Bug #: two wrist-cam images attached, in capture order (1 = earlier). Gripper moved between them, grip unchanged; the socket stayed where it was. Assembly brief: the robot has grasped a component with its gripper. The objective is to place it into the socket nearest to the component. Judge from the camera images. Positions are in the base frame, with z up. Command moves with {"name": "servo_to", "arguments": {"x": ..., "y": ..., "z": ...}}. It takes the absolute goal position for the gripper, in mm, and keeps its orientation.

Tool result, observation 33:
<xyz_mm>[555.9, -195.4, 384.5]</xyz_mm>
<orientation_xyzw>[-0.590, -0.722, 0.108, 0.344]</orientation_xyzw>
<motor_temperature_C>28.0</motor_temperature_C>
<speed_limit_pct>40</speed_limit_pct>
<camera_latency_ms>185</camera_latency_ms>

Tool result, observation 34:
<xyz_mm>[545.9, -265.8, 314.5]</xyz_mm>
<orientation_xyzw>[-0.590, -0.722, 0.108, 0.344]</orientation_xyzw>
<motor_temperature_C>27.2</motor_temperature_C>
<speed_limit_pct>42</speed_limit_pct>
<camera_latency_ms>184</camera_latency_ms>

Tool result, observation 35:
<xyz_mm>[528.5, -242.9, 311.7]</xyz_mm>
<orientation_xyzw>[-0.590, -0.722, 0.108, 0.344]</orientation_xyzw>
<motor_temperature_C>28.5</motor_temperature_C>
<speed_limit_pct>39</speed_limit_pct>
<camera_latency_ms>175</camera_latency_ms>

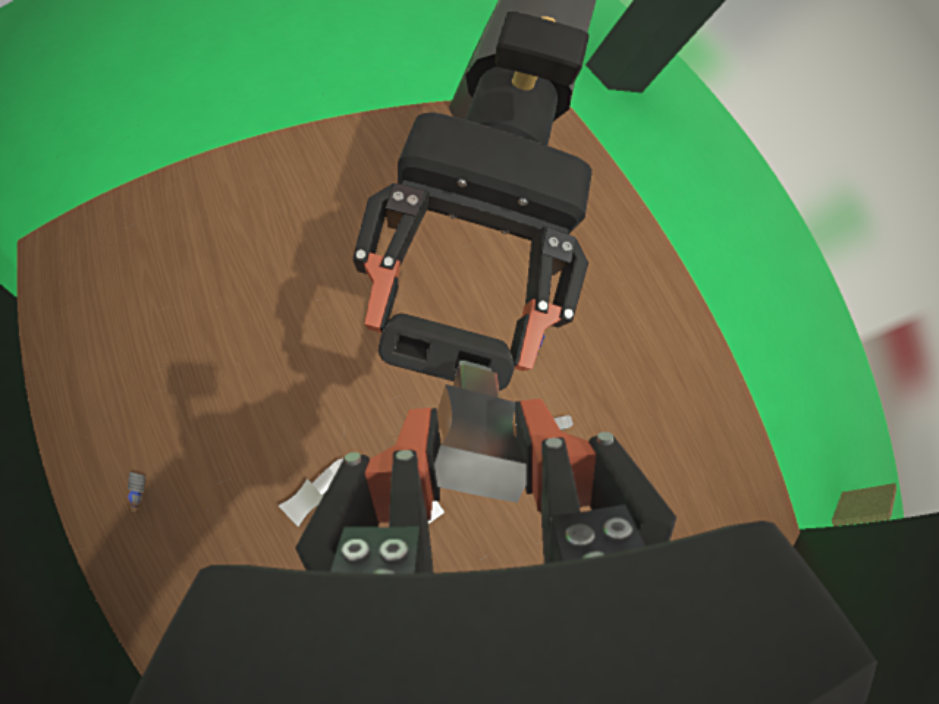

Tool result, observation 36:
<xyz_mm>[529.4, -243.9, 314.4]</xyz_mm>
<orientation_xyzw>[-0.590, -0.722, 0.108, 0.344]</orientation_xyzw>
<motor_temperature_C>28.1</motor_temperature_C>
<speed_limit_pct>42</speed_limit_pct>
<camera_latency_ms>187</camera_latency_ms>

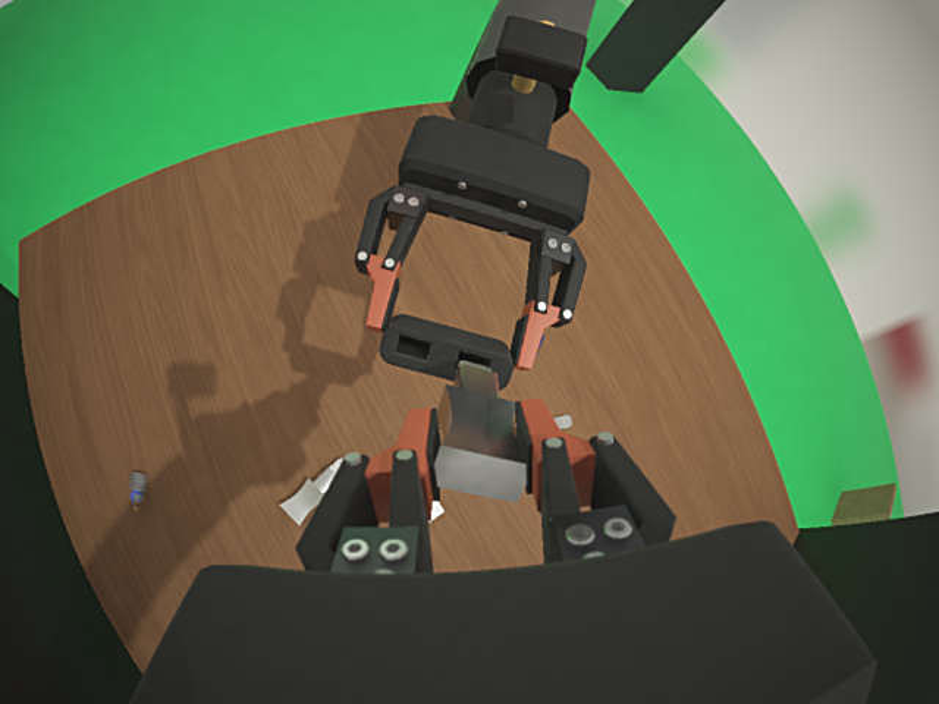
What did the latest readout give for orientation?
[-0.590, -0.722, 0.108, 0.344]
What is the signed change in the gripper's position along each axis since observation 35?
[0.9, -1.0, 2.7]
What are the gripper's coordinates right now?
[529.4, -243.9, 314.4]
